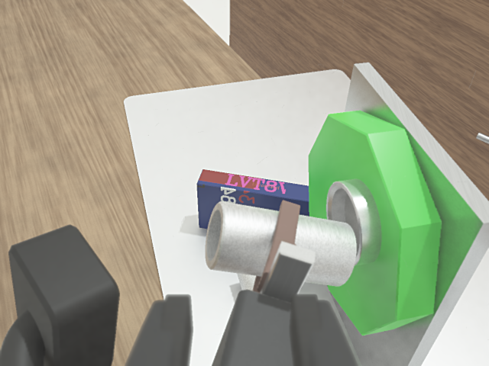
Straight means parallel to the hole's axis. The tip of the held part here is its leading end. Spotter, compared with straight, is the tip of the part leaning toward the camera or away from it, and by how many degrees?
Away from the camera, 9°

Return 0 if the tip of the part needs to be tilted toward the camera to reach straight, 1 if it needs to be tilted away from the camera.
0

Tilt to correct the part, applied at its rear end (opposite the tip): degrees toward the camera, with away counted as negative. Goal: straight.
-9°

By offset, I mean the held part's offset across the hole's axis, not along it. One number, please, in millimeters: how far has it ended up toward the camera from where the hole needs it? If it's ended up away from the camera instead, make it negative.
+10.6 mm

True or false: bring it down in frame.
False

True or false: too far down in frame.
True

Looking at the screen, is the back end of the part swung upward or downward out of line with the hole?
upward
